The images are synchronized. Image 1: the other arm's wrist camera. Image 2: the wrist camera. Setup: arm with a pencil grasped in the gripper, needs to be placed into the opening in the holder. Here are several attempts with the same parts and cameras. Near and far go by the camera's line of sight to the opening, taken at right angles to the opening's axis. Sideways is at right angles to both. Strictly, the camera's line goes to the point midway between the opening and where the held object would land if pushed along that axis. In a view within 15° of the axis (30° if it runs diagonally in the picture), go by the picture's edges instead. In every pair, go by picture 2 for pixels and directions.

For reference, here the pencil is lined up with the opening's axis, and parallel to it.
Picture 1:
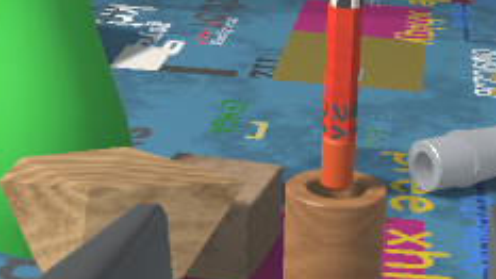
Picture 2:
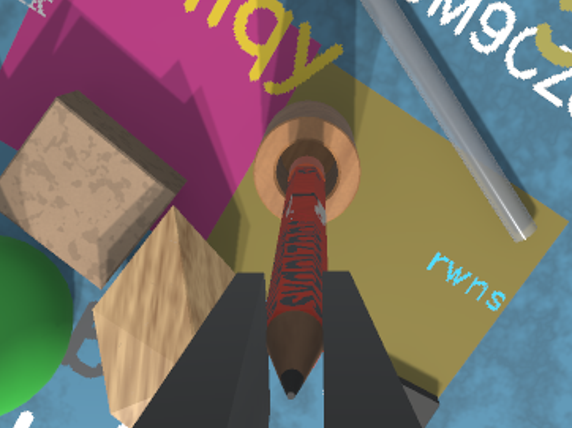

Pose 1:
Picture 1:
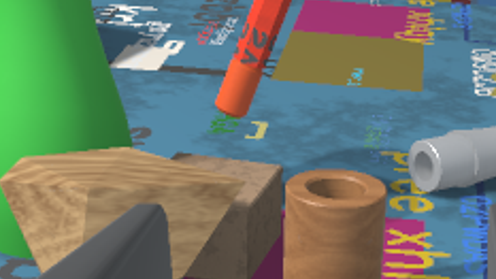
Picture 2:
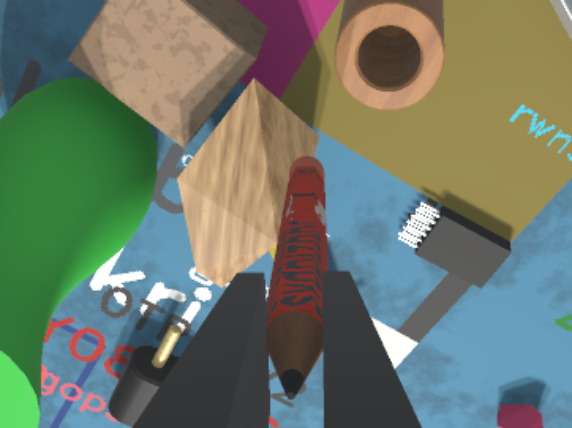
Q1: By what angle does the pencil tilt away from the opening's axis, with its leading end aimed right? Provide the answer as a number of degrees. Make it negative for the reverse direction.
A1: -3
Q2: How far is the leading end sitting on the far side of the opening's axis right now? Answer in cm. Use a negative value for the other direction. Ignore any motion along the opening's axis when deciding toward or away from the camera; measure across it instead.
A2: +2.33
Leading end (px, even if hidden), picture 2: [307, 173]
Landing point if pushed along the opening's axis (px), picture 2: [313, 141]

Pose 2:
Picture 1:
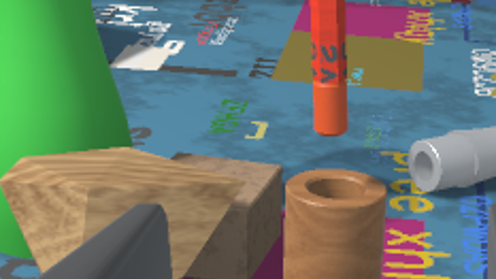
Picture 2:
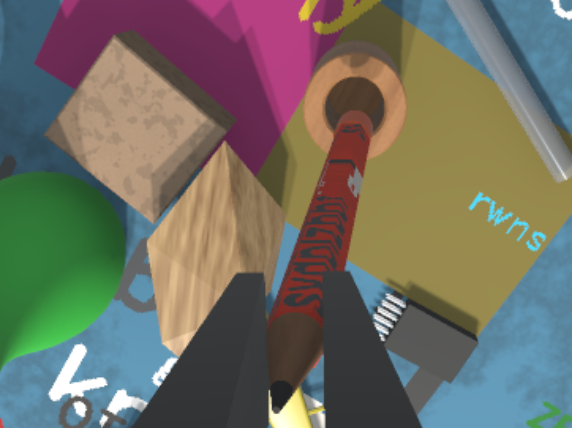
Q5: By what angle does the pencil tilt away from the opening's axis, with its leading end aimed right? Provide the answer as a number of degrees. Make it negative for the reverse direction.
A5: +3
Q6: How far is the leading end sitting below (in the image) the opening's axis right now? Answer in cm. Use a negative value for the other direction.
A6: +0.23
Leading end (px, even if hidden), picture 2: [355, 127]
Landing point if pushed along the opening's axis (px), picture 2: [355, 118]

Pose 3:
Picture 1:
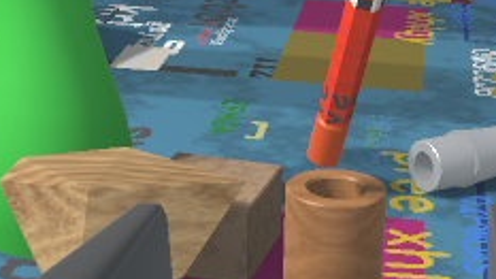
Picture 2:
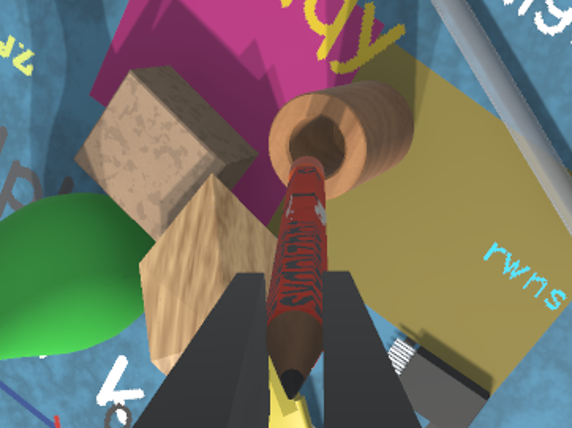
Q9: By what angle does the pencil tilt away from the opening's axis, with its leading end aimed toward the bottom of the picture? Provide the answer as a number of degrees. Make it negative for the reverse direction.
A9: -8
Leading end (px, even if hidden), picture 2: [307, 173]
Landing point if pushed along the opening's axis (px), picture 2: [319, 167]

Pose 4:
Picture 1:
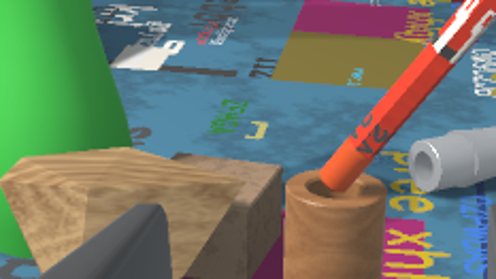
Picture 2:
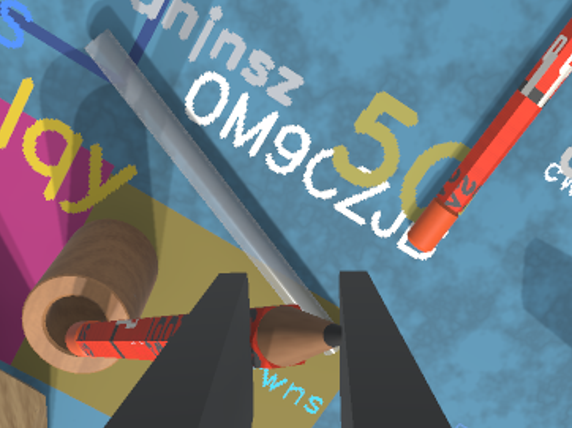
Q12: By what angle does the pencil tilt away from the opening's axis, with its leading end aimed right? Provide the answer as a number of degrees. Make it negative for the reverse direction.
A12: -9
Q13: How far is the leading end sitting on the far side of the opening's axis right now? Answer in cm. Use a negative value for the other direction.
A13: +0.13
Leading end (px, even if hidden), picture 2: [82, 339]
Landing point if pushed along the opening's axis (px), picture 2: [84, 335]
